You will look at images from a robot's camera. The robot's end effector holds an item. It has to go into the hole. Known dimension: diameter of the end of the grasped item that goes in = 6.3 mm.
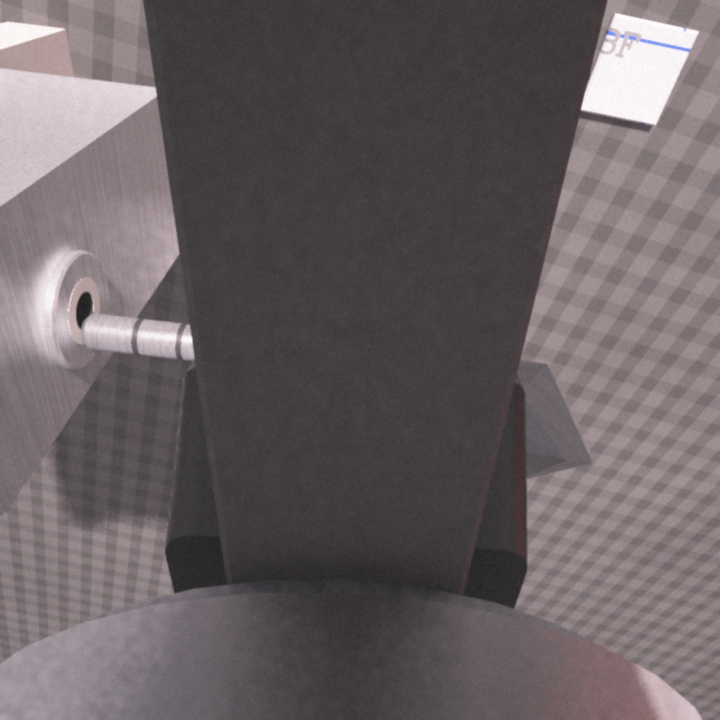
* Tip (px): (86, 330)
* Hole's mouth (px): (84, 311)
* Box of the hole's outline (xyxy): [75, 291, 93, 330]
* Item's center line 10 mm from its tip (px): (143, 337)
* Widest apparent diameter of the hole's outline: 39 px
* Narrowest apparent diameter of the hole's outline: 18 px
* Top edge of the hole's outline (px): (86, 291)
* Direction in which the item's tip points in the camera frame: [-0.99, -0.11, -0.02]
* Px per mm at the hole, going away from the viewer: 2.6
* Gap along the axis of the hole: 0.1 mm
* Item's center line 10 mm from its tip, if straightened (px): (143, 337)
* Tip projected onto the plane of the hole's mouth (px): (86, 330)
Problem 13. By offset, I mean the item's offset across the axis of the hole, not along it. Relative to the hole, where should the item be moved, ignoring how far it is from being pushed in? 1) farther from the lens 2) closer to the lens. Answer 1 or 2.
2
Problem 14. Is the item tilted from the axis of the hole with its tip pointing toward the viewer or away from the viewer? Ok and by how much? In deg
0°
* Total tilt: 0°
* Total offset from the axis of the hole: 3.6 mm
